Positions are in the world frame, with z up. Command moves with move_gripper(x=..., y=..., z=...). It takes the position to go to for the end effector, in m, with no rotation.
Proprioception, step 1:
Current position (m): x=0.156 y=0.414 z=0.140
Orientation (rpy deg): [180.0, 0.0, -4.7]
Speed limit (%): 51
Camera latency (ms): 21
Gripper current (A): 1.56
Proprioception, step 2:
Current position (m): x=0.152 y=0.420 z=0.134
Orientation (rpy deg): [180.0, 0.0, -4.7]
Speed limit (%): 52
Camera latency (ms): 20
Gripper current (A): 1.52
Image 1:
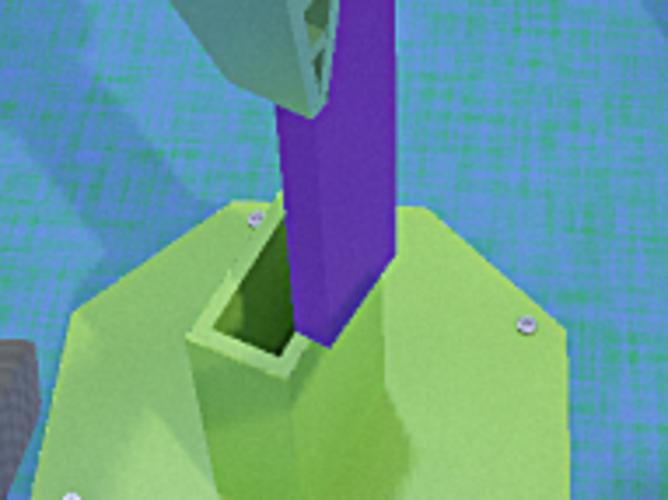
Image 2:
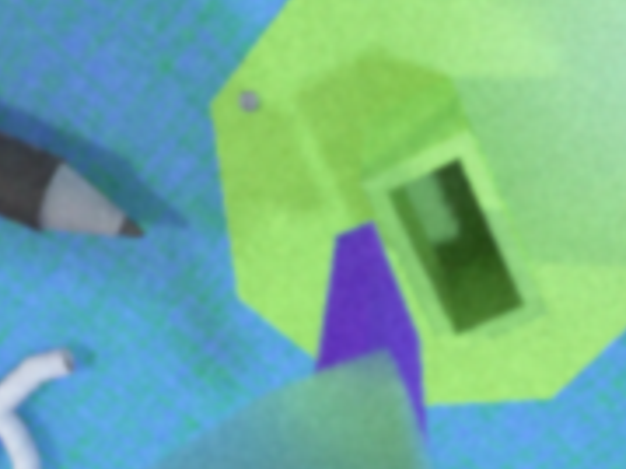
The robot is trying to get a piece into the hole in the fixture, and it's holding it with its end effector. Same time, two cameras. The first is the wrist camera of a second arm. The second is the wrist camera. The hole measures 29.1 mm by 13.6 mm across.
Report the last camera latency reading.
20 ms
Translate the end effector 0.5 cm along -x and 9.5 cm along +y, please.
move_gripper(x=0.147, y=0.515, z=0.134)
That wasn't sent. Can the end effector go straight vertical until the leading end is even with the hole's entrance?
move_gripper(x=0.152, y=0.420, z=0.126)
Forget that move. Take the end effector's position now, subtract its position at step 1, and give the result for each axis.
x=-0.004 y=0.006 z=-0.006
